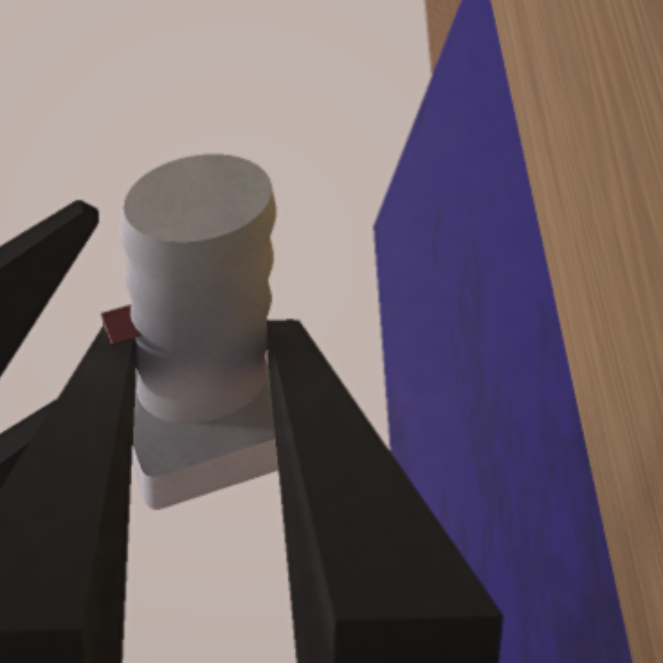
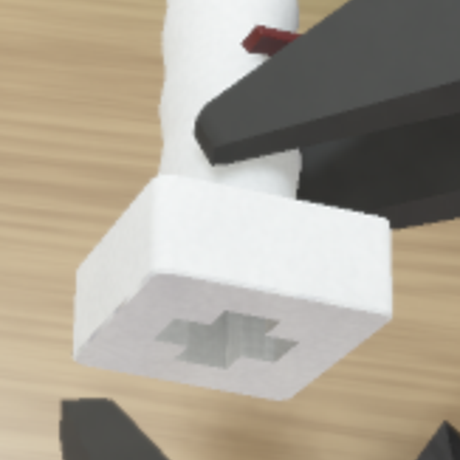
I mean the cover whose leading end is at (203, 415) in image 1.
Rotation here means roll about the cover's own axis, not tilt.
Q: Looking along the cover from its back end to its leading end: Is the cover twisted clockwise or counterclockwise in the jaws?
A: Counterclockwise
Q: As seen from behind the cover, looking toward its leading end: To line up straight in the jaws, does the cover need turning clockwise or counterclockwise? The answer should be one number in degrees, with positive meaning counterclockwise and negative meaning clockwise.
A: -18.1
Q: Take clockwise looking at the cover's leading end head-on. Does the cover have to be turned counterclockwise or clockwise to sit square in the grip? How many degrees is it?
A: Counterclockwise, 18.1°
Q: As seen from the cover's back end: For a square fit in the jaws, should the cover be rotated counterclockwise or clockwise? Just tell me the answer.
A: Clockwise
